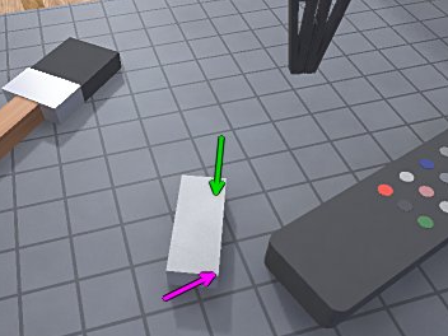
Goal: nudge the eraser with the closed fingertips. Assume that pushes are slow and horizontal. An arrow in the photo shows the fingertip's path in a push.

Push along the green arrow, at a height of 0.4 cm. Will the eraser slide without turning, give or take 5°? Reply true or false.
true
